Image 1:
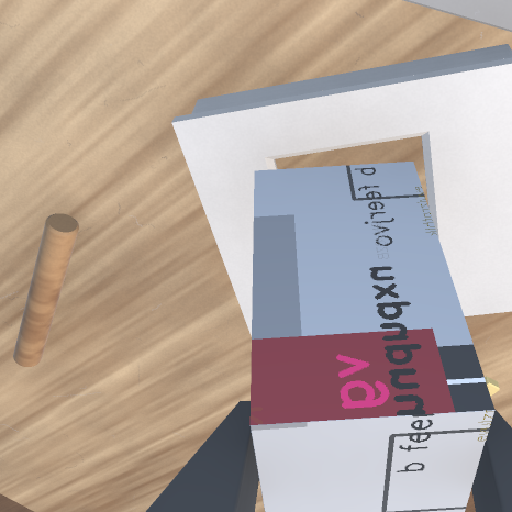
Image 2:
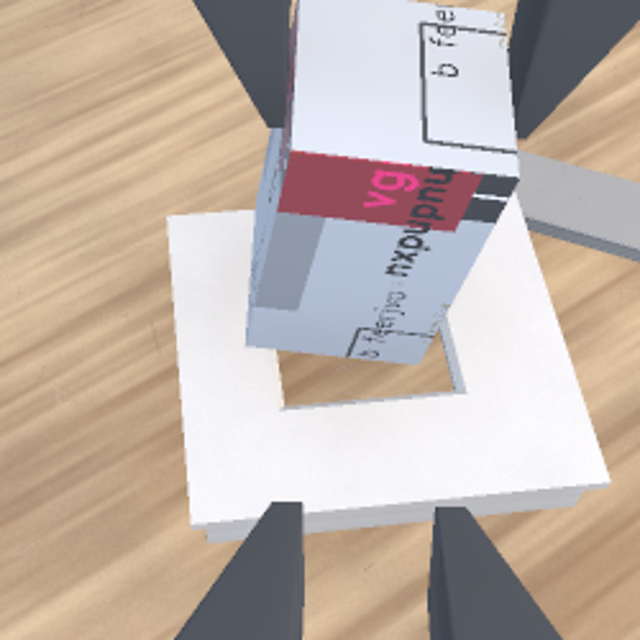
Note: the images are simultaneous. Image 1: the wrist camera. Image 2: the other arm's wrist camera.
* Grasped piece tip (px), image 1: (334, 227)
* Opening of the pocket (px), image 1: (357, 211)
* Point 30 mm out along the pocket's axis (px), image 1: (359, 276)
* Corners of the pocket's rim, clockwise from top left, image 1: (272, 162), (422, 138), (434, 256), (303, 273)
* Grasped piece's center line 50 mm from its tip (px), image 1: (353, 369)
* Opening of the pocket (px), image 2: (356, 321)
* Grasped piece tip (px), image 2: (334, 280)
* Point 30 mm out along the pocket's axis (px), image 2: (368, 252)
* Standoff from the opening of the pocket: 12.5 mm
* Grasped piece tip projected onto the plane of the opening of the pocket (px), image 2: (330, 308)
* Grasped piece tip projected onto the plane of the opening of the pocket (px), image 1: (334, 202)

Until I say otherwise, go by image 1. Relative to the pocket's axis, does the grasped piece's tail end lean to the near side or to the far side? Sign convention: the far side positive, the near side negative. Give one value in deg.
4

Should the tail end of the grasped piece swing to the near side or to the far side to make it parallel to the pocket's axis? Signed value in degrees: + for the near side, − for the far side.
4

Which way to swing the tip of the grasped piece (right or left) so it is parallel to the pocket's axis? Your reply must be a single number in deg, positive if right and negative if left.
6

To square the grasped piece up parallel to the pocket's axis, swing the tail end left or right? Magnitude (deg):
Left, 6°

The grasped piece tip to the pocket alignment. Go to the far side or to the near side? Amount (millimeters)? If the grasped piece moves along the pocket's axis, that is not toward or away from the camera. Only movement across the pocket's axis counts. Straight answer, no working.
Far side, 3.5 mm

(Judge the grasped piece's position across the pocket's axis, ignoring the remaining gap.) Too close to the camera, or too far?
Too close.

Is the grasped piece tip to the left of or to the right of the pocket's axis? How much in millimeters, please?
Left, 6.8 mm

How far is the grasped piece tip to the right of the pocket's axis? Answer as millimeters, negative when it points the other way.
-6.8

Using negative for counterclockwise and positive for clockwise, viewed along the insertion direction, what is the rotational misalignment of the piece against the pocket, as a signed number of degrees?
+10°

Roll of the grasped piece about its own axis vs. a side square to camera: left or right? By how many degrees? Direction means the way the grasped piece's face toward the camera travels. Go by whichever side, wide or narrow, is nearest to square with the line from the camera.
Right, 6°

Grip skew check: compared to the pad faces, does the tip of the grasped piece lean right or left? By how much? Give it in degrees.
Left, 7°

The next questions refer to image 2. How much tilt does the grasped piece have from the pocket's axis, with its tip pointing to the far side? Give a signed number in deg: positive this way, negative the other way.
3
